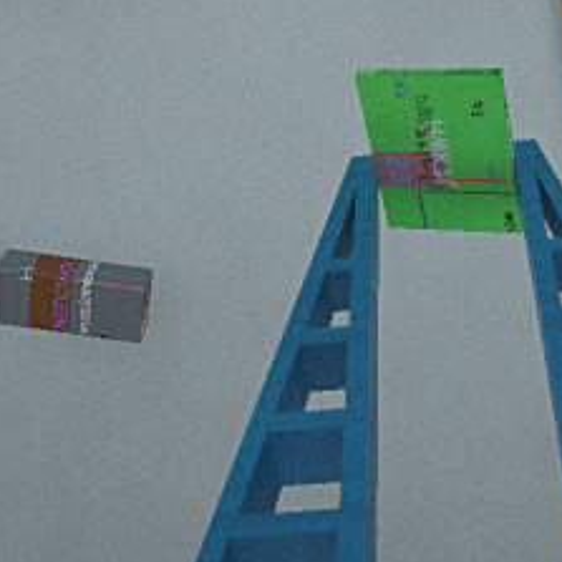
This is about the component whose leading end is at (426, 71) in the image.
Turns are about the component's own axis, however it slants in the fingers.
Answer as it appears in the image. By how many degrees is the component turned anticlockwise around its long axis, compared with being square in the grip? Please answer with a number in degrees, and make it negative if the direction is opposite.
-15.8
